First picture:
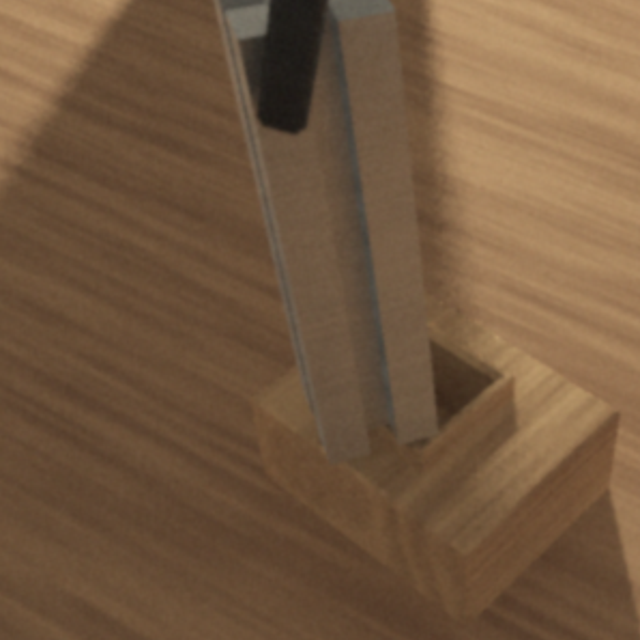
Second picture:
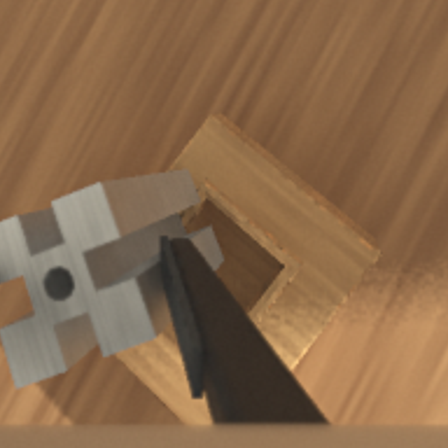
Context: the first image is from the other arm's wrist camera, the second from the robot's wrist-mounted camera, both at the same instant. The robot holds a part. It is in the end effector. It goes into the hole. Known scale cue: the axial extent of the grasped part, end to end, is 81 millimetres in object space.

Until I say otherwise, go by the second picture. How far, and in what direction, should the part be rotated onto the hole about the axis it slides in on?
28.8 degrees counterclockwise
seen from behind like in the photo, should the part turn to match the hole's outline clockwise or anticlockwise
anticlockwise
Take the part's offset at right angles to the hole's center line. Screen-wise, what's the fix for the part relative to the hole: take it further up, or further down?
Take it further down on the screen.
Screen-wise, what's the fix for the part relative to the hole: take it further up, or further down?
Take it further down on the screen.
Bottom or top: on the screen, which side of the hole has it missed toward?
top
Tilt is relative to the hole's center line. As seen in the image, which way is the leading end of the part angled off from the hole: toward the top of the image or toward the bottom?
bottom
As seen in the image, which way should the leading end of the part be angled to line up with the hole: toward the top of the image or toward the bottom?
top
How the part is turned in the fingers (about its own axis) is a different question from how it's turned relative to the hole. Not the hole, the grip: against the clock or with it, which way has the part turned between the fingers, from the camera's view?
against
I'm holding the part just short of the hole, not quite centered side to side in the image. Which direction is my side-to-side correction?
Rightward.
